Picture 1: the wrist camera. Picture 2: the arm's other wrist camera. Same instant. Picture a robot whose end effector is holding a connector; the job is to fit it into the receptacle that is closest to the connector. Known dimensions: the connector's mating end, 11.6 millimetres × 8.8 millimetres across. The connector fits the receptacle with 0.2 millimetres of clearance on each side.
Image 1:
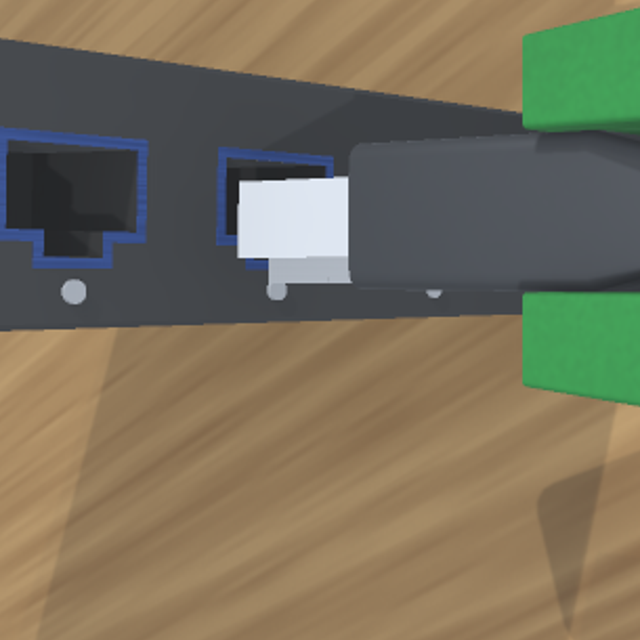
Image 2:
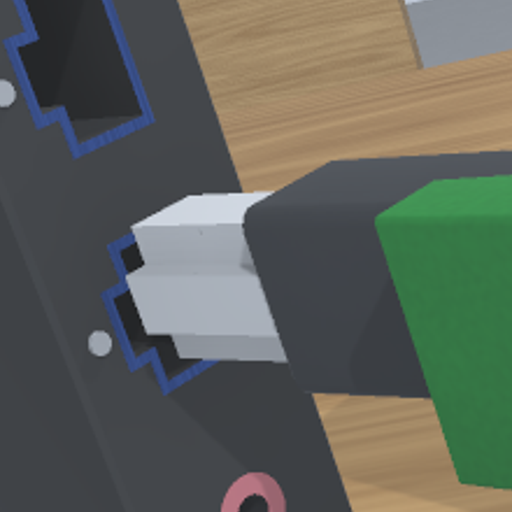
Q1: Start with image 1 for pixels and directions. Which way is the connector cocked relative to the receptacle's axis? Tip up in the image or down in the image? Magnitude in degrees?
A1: Down, 1 deg
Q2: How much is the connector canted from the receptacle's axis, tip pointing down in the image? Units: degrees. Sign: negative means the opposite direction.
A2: 1
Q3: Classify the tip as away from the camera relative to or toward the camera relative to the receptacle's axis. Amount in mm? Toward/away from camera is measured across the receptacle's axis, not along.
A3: Toward, 3 mm
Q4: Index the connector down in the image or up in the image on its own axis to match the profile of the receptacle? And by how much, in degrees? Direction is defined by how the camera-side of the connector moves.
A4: 0 deg
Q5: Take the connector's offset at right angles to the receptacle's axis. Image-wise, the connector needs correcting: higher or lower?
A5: Higher
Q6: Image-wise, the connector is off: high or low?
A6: Low
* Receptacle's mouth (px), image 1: (277, 199)
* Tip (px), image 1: (288, 222)
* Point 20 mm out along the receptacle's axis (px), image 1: (435, 198)
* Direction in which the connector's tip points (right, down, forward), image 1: [-0.84, 0.00, 0.54]
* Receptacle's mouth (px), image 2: (174, 299)
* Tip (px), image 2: (182, 276)
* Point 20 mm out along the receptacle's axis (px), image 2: (343, 302)
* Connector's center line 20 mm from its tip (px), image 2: (364, 275)
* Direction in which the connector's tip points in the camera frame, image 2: [-0.84, -0.02, 0.55]
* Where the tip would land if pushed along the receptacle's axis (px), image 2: (142, 276)
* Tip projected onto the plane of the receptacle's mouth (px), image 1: (250, 221)
